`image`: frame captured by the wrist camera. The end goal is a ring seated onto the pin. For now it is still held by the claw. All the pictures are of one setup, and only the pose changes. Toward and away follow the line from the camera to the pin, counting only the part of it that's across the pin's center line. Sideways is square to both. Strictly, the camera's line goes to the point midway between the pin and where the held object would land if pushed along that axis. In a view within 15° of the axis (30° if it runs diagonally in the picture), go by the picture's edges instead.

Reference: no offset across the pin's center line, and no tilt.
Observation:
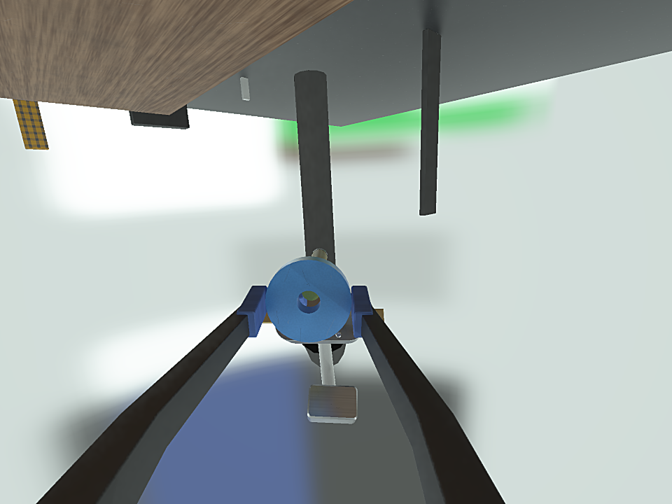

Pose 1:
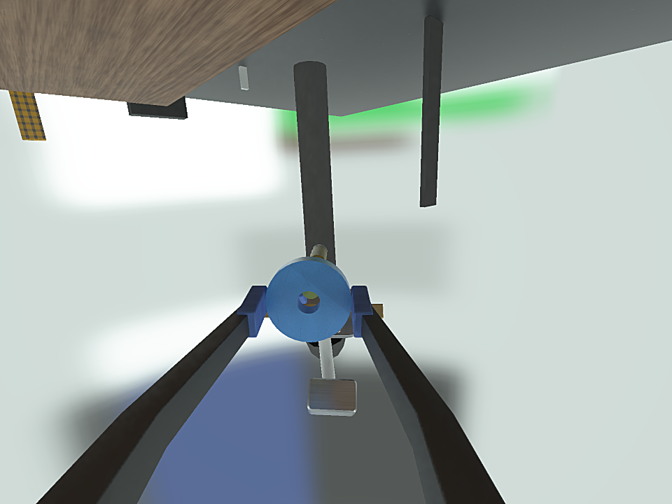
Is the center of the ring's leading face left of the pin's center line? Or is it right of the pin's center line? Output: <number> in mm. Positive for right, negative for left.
0.2
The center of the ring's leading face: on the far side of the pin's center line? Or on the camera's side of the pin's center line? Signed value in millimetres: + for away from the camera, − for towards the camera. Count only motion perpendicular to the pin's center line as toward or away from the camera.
-0.1

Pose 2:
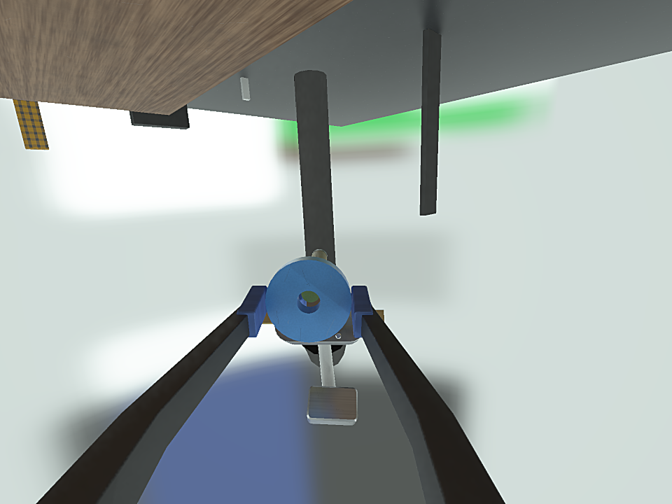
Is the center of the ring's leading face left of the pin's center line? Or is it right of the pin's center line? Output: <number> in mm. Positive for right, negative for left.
0.0
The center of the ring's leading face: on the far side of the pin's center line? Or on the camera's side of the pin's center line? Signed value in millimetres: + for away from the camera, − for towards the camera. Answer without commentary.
-0.5

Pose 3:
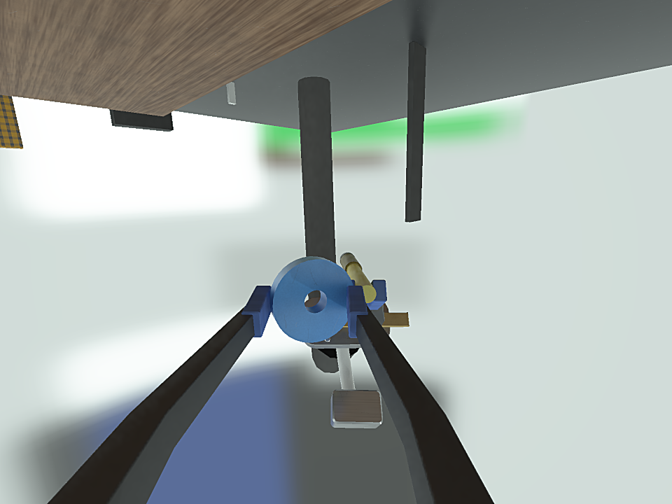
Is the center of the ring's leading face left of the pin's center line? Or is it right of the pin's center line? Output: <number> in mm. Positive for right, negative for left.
-29.8
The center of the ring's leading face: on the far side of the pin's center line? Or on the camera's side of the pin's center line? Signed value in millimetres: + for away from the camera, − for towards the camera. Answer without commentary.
-8.9

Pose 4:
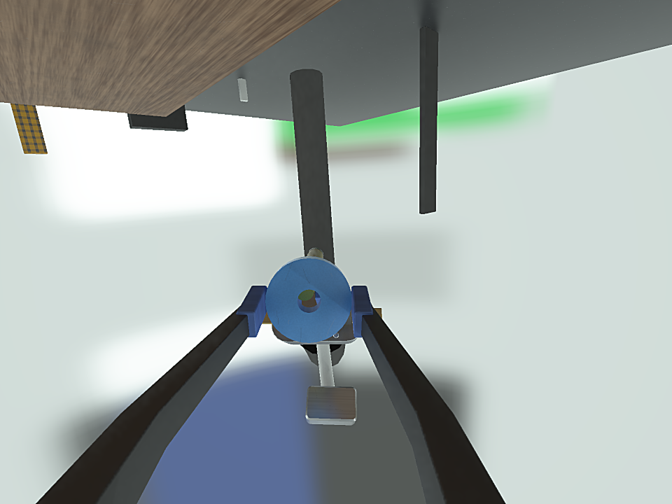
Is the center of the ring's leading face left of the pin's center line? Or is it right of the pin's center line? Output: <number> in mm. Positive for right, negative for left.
3.3
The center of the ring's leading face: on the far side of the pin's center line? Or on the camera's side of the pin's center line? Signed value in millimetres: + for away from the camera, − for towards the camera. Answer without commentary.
0.6

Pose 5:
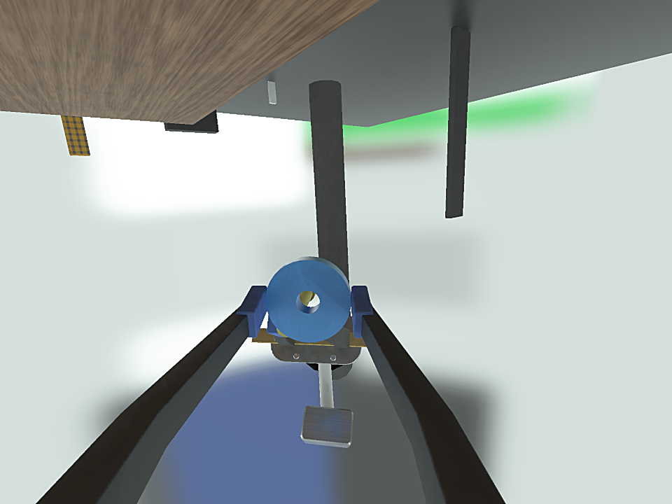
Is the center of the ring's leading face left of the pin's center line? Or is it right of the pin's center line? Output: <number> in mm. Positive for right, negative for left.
3.3
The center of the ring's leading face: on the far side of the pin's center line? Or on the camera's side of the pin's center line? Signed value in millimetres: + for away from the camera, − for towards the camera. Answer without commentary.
-23.1

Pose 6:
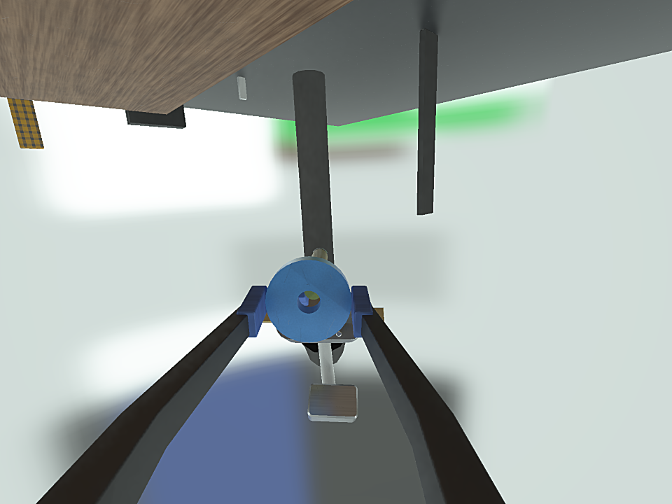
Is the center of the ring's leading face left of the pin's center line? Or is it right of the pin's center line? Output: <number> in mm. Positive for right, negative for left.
-1.4
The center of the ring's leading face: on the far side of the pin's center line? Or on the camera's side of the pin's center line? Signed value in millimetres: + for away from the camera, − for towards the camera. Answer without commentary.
0.5

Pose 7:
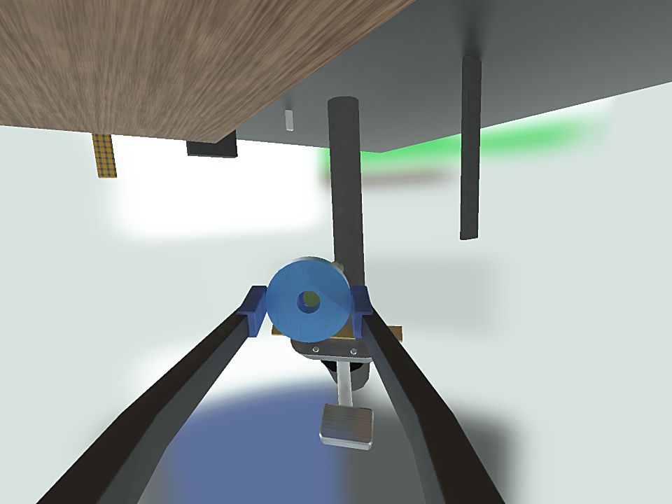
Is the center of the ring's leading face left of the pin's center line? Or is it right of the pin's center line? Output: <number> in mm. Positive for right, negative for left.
-0.3
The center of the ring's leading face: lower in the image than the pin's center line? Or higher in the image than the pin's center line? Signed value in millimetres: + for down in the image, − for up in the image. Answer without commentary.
-1.9
